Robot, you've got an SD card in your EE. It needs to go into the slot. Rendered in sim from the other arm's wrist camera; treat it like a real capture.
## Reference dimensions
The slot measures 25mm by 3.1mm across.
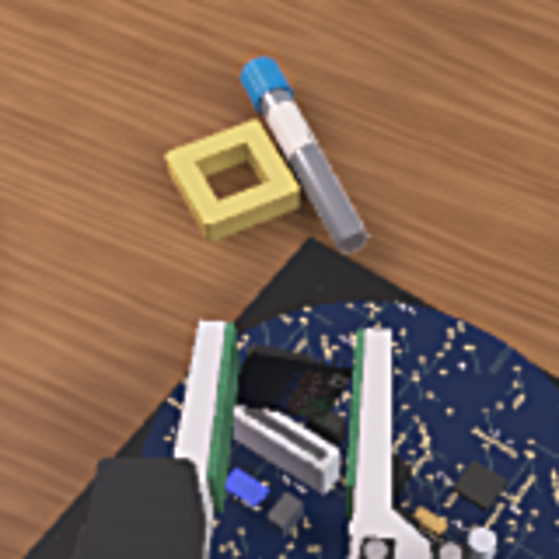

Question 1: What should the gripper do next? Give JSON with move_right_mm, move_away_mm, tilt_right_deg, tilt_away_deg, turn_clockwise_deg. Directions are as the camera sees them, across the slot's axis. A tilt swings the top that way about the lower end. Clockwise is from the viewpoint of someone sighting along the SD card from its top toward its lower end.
{"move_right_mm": 1.5, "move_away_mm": 0.0, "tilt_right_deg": -13, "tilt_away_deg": 10, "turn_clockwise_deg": 31}

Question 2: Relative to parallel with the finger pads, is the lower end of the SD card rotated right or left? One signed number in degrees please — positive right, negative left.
-15.0

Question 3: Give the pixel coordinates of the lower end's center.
[276, 408]

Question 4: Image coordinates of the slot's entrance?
[284, 431]

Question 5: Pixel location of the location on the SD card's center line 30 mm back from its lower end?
[302, 360]

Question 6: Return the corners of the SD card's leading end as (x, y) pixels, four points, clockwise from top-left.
[227, 396], [324, 413], [323, 420], [227, 404]

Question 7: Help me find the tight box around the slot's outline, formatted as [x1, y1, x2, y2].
[241, 402, 328, 460]

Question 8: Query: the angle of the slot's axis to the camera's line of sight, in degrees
29.1 degrees

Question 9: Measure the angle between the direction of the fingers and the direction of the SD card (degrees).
84.0 degrees

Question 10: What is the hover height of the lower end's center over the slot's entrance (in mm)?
11.3 mm

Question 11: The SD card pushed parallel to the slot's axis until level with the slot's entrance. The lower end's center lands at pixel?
[278, 431]

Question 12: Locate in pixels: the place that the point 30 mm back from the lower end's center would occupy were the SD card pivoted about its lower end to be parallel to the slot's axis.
[269, 341]
